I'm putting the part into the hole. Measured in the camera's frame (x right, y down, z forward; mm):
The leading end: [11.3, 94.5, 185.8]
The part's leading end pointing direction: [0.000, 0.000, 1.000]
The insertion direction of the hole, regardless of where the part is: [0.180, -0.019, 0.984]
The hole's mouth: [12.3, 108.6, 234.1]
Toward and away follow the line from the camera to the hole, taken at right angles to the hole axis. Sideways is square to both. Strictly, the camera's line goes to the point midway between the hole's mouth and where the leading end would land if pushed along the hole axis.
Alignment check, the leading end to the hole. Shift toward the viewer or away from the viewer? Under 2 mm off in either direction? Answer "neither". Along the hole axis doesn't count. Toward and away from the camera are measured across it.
away
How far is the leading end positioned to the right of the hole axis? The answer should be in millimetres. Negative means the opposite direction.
3.9
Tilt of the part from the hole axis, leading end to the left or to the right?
left
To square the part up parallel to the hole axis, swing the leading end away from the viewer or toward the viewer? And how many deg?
toward, 4°
